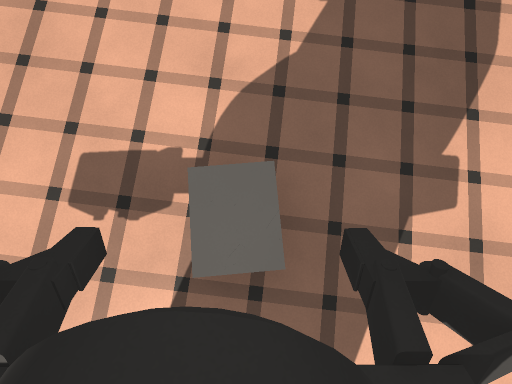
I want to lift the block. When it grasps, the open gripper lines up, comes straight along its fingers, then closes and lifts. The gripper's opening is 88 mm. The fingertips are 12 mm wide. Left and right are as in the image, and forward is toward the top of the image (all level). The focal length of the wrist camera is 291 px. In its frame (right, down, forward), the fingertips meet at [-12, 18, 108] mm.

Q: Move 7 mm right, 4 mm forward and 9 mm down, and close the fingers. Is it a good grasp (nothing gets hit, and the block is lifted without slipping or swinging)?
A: Yes.

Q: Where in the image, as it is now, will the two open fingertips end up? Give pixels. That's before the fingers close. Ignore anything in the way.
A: [132, 230] and [350, 231]
